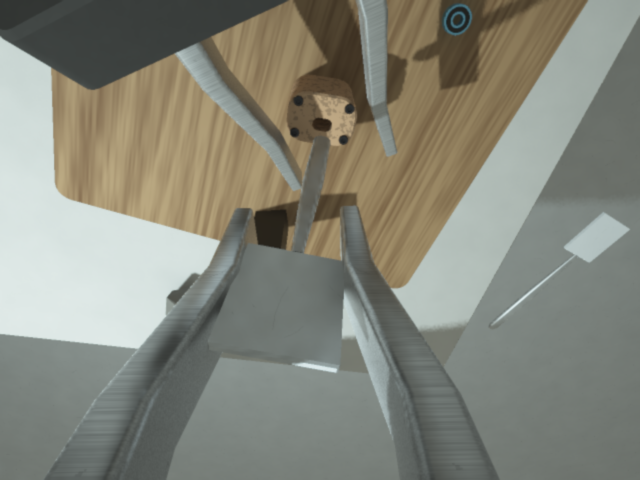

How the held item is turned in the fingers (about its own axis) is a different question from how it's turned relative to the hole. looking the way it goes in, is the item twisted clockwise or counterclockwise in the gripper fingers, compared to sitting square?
clockwise
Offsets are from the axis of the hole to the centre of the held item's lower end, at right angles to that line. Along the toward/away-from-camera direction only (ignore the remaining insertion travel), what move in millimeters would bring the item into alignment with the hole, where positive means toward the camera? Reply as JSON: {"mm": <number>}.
{"mm": -2.3}
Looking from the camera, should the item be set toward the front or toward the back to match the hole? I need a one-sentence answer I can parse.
It should be set toward the back.
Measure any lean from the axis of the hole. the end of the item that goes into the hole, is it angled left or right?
right
